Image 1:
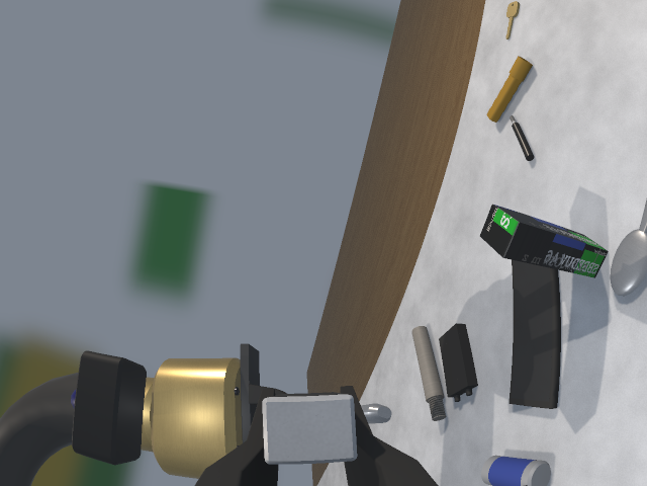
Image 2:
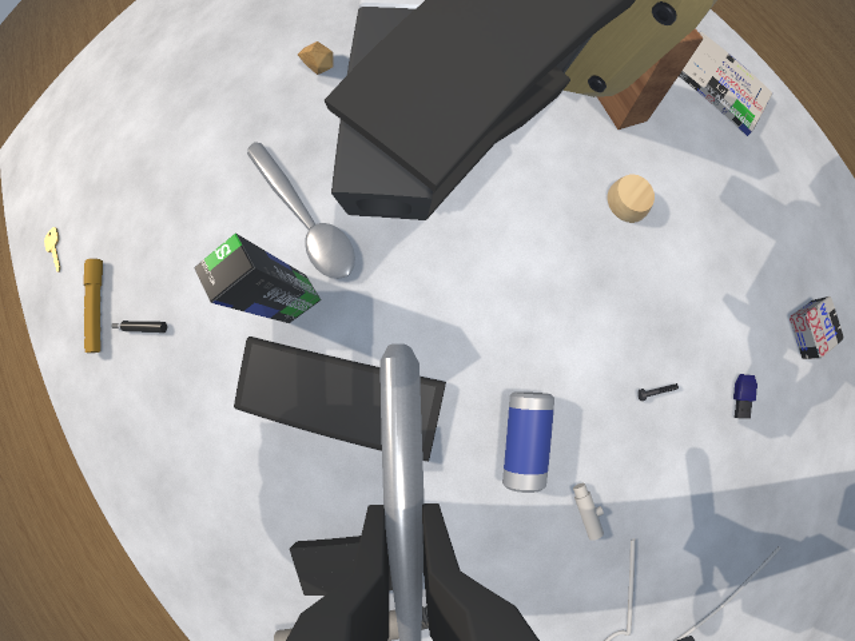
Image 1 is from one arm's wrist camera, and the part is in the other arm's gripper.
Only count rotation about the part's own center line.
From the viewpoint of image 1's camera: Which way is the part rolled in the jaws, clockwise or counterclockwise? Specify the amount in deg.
Clockwise, 22°

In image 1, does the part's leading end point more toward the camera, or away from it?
Toward

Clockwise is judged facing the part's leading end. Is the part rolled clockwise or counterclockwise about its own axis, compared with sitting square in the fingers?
Clockwise

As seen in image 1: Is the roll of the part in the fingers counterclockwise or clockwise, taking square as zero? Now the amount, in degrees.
Clockwise, 22°
